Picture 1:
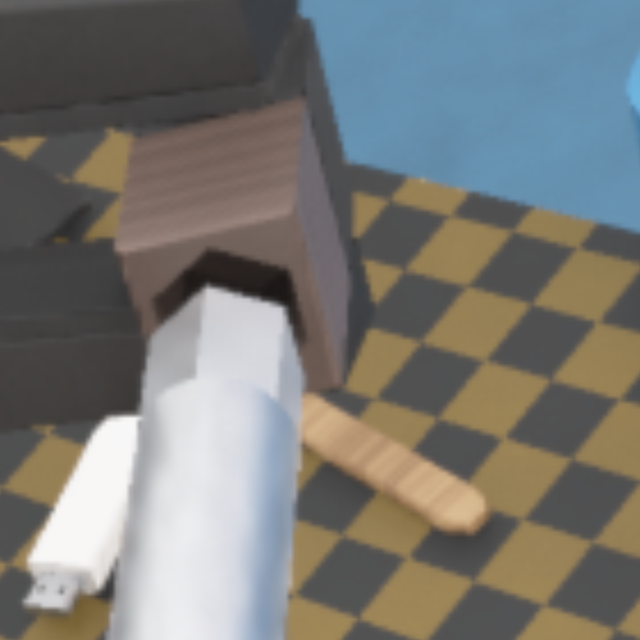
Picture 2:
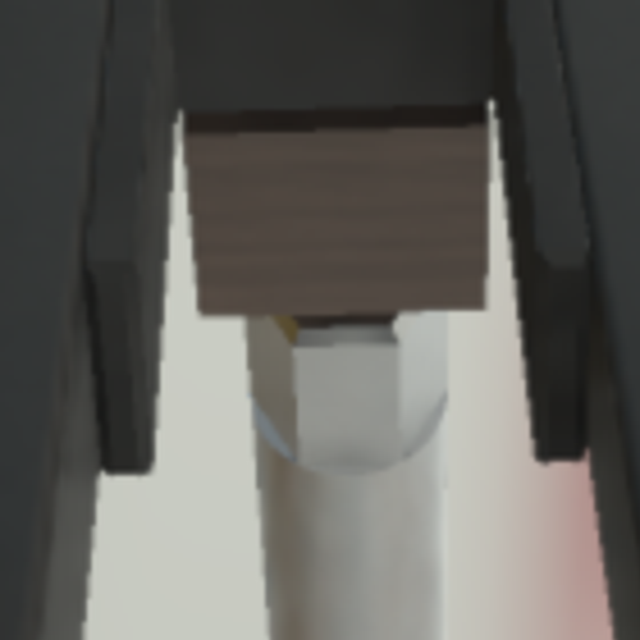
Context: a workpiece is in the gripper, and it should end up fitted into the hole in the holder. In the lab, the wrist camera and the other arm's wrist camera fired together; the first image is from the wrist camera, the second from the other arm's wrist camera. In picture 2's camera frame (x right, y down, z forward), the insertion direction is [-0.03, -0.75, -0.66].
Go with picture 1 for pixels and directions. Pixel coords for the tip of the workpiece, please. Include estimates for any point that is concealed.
(228, 351)
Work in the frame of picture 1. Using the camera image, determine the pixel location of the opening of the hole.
(230, 321)
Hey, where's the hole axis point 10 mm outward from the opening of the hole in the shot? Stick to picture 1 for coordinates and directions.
(220, 417)
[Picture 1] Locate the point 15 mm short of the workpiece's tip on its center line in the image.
(211, 501)
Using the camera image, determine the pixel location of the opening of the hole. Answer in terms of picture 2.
(340, 218)
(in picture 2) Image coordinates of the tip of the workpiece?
(344, 263)
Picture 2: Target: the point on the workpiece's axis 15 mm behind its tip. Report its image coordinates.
(350, 448)
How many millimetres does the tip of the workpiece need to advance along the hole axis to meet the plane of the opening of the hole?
3.4 mm
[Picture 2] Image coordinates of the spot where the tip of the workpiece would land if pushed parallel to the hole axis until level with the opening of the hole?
(342, 216)
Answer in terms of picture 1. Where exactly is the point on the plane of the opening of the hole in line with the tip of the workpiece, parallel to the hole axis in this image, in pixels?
(231, 319)
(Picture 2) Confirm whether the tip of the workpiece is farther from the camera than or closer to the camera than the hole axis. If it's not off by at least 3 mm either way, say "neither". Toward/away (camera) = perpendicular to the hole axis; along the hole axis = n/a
neither
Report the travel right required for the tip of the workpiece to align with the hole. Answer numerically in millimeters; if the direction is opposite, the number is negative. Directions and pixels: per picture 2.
-0.1
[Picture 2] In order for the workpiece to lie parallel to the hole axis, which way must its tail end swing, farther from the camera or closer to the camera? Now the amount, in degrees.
0°
